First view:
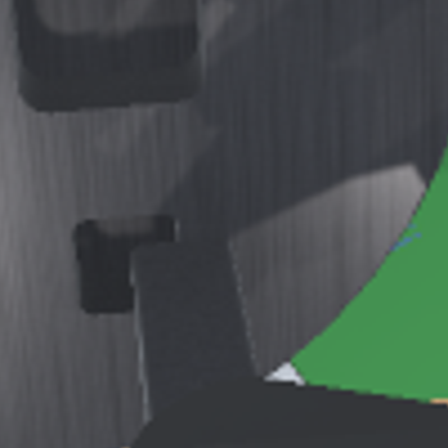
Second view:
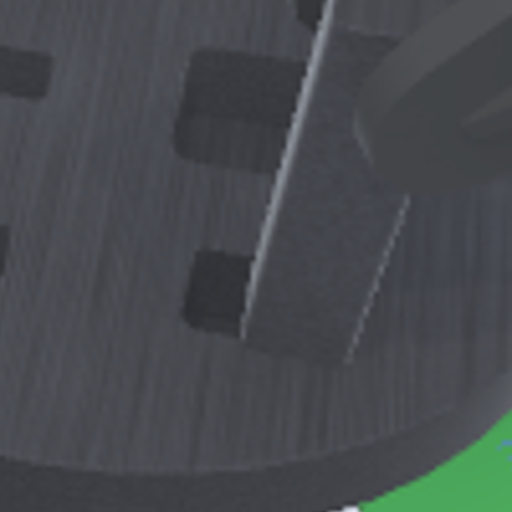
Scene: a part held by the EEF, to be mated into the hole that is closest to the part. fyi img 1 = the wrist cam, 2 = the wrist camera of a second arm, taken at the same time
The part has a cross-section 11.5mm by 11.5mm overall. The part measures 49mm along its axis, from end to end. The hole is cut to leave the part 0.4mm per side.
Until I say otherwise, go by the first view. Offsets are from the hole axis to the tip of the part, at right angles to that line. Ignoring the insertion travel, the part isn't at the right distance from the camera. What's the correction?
Bring it closer to the camera.

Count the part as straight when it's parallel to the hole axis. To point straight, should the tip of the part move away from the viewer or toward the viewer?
away

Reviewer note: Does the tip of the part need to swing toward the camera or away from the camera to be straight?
The tip needs to swing 7.3° away from the camera.

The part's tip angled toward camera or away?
toward

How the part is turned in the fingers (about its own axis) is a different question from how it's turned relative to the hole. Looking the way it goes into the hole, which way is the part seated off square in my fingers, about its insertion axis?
Clockwise

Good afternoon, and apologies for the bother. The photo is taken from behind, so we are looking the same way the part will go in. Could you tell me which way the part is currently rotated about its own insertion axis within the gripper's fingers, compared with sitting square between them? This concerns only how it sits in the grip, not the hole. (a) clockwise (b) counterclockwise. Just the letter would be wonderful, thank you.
a

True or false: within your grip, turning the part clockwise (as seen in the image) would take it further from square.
True

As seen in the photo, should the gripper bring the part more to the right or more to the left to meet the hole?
It should bring it more to the left.

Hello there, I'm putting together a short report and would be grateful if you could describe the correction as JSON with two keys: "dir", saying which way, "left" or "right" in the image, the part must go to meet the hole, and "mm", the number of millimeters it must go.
{"dir": "left", "mm": 6.0}

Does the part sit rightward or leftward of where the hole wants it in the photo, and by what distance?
Rightward, 6.0 mm
